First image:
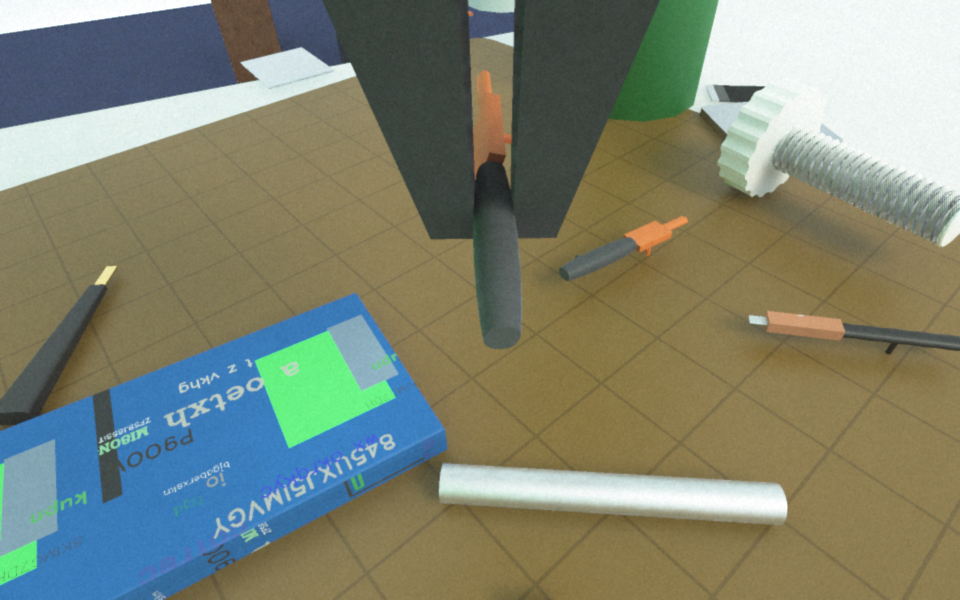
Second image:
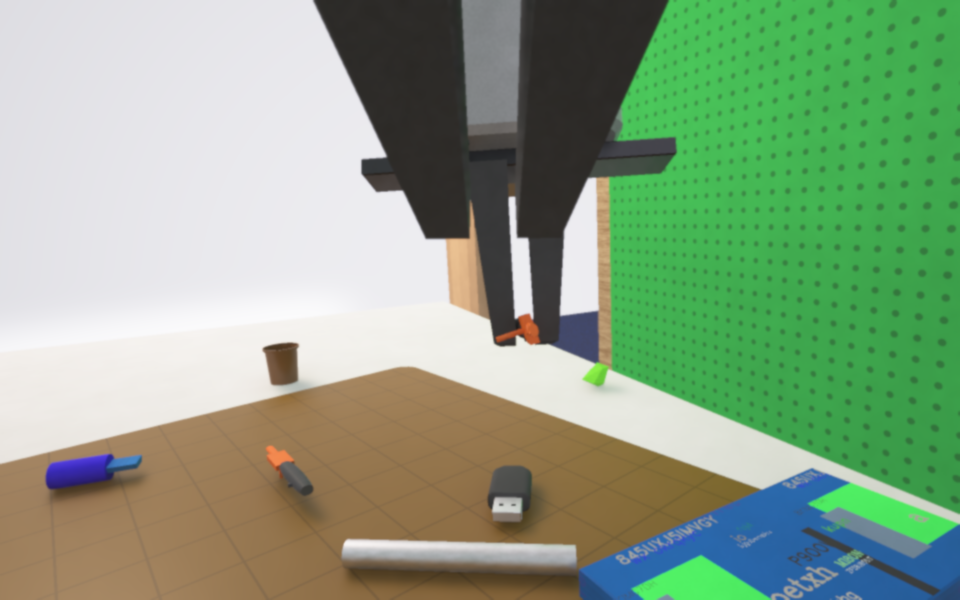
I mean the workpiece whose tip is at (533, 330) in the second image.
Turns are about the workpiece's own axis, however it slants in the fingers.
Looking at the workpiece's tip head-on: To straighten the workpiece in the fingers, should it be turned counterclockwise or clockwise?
clockwise
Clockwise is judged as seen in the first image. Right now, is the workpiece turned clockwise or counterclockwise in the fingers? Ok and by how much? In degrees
clockwise, 16°
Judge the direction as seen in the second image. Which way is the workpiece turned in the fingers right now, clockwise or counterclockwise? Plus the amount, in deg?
counterclockwise, 16°
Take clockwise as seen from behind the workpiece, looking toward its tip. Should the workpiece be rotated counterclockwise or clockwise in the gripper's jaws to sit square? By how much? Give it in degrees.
counterclockwise, 16°
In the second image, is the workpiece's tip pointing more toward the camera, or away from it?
toward
